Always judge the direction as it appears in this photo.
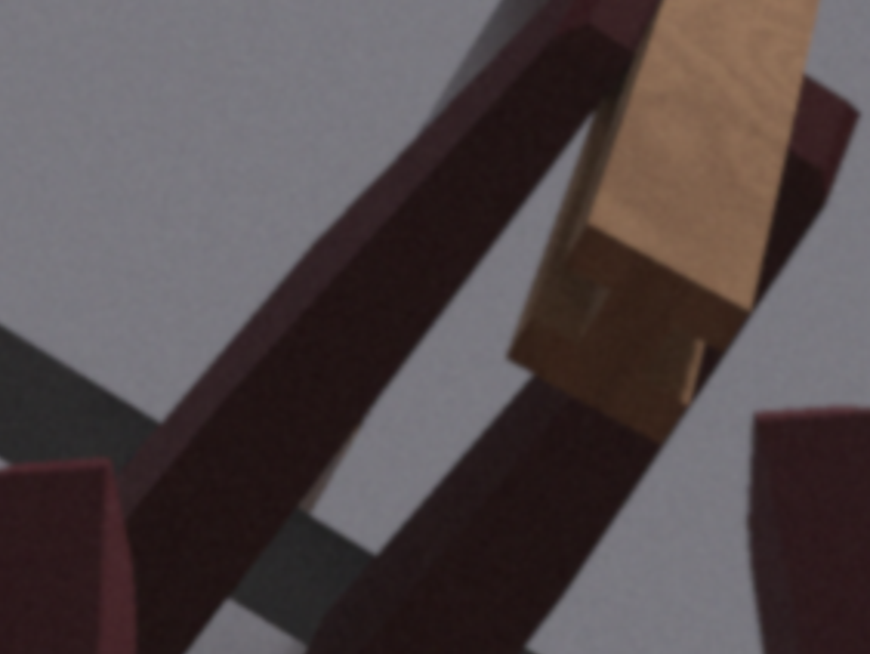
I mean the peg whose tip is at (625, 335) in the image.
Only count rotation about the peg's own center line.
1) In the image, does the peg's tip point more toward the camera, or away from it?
toward
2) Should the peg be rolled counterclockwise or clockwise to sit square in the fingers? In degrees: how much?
3.8° clockwise
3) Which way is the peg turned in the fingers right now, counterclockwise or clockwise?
counterclockwise
